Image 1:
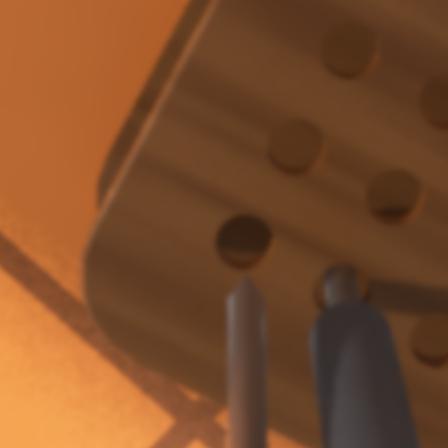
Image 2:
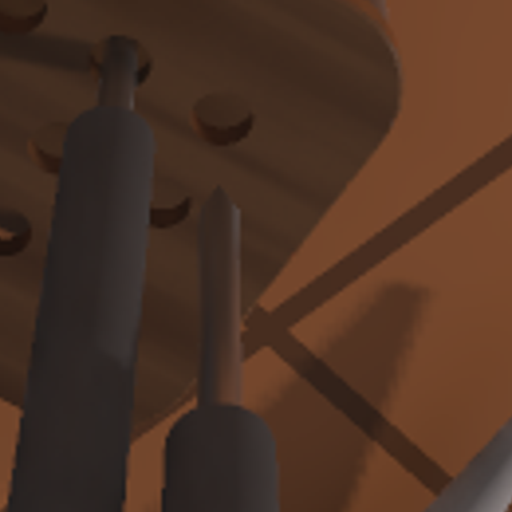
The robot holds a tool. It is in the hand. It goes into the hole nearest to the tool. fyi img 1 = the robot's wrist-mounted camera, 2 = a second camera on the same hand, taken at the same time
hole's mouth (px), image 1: [244, 242]
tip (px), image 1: [246, 277]
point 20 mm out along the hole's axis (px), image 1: [247, 311]
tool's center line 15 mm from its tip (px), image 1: [247, 355]
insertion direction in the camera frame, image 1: [-0.01, -0.17, 0.99]
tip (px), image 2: [218, 188]
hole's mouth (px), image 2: [222, 118]
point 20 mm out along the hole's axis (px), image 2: [217, 246]
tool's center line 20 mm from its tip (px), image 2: [219, 303]
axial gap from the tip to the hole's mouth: 11.1 mm
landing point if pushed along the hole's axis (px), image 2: [221, 120]
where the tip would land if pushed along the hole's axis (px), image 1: [245, 241]
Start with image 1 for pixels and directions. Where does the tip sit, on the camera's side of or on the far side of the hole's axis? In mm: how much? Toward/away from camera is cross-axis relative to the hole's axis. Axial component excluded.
0.2 mm to the camera's side
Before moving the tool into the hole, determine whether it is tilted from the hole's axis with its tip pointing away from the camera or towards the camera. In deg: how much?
8° towards
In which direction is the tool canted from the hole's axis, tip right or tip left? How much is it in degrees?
1° right
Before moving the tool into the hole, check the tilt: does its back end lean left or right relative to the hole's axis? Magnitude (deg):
1° left
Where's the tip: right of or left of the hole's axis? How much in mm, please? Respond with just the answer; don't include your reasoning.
0.1 mm right
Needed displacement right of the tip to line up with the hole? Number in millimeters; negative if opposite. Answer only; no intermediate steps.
-0.1
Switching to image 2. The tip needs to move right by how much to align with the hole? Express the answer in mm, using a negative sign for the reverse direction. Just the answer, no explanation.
0.1
